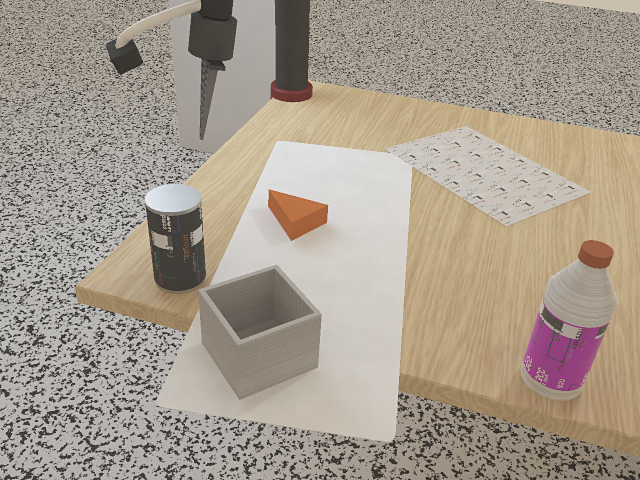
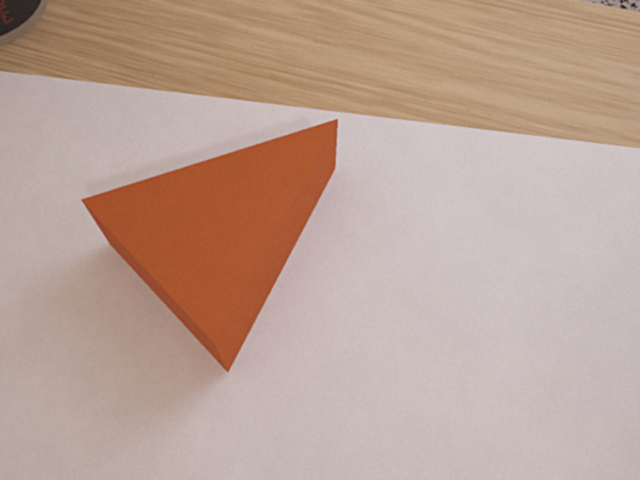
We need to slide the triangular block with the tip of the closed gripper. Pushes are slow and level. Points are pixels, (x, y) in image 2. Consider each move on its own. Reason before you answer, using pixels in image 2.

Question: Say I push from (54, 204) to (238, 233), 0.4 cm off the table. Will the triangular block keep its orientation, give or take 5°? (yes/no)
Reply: Center of mass: (221, 234)
Looking along the push, its line passes 0.8 cm left of the center of mass.
The fingertip meets that side 57° from head-on, so it slides along it, and the force ends up near the center of mass.
Answer: yes

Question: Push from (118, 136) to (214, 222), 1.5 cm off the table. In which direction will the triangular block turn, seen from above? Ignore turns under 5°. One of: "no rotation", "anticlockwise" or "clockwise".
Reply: Center of mass: (221, 234)
Looking along the push, its line passes 0.2 cm left of the center of mass.
That leaves almost no lever to turn it.
Answer: no rotation
